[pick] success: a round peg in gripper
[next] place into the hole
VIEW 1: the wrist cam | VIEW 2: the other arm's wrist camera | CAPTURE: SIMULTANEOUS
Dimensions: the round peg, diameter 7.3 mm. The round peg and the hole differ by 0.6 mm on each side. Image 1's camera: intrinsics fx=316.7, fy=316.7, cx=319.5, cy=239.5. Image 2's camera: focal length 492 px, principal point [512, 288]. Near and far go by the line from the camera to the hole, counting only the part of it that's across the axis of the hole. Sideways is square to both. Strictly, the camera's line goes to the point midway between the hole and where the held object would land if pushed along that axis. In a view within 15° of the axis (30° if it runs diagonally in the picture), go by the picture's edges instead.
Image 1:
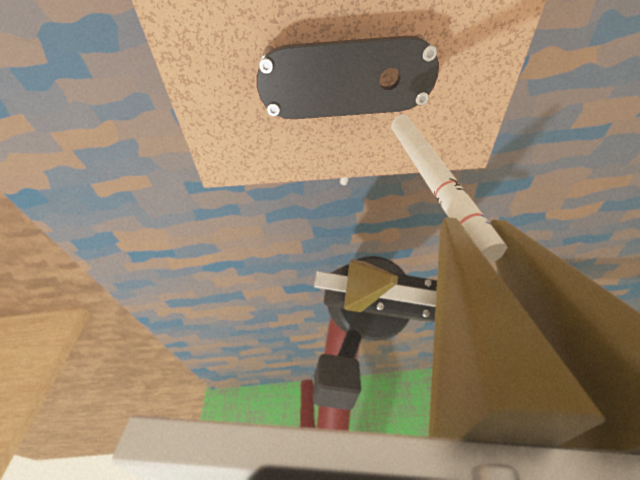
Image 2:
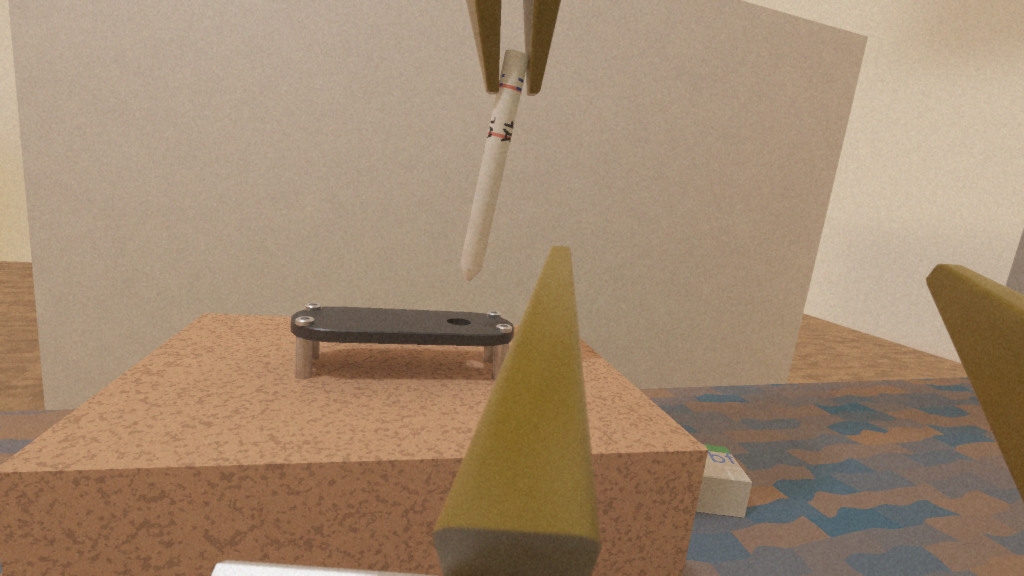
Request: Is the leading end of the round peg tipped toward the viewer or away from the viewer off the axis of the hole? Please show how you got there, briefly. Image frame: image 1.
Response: Leading end at [397, 118]
50 mm back along its center line: [453, 199]
If it were straight, that would be at [434, 197]
The difference has a component of 11.3 px away from the viewer
At about 2.57 px/mm, that's 11.3 / 2.57 = 4.4 mm
Its tail end leans asin(4.4 / 50) = 5° that way, so its leading end points toward the viewer
Answer: Toward
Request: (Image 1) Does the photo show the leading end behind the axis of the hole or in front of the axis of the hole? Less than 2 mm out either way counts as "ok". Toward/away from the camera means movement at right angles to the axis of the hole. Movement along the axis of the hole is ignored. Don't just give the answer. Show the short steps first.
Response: Image 1: leading end at [397, 118], hole at [390, 79]
Image 2: leading end at [468, 279], hole at [459, 321]
Let g be the gap along the axis, d the offset away from image 1's camera, and s the offset to the right in image 1
s ≈ -4.3 mm
In image 1 it looks 13.6 mm out along the axis: 0.38 g + 0.92 d + 0.04 s = 13.6
In image 2 it looks 13.8 mm out along the axis: 0.96 g - 0.21 d + 0.18 s = 13.8
Solving: g = 16.9 mm, d = 8.0 mm
Answer: Behind
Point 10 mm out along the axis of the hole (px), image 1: [395, 88]
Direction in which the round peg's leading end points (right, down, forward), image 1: [-0.16, -0.72, 0.68]
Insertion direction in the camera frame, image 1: [-0.04, -0.71, 0.70]
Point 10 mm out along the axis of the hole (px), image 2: [461, 294]
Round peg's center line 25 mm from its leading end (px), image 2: [484, 204]
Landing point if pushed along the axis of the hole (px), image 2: [463, 329]
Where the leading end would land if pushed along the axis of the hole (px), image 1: [388, 101]
